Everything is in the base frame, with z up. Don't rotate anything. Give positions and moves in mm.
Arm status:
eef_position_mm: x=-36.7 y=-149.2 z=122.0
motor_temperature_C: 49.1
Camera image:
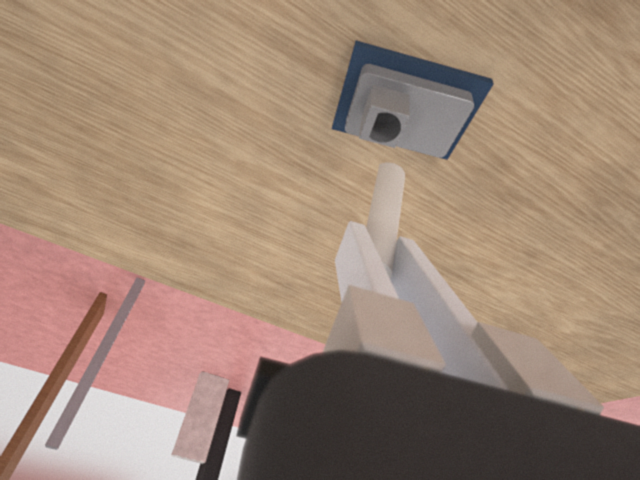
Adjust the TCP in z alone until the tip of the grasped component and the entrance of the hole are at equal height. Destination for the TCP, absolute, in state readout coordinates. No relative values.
x=-36.7 y=-149.2 z=97.7
